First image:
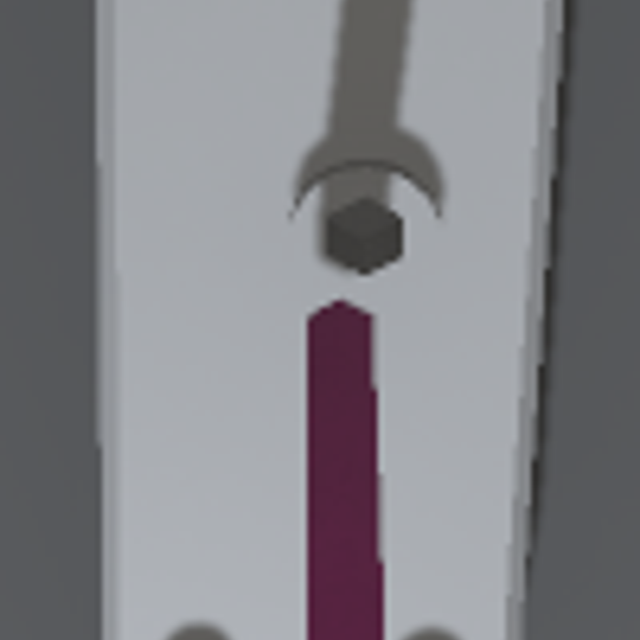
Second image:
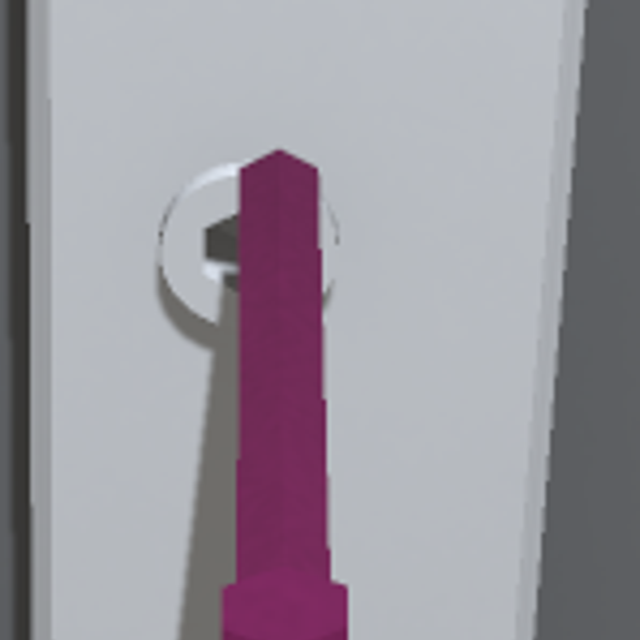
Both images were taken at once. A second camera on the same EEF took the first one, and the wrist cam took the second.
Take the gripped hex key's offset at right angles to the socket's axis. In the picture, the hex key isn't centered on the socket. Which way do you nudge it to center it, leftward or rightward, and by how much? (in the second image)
Leftward, 1.4 mm

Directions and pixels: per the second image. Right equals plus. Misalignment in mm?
1.4 mm

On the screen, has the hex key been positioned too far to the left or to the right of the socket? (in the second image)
It has been positioned too far to the right.

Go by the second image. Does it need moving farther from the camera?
Yes.
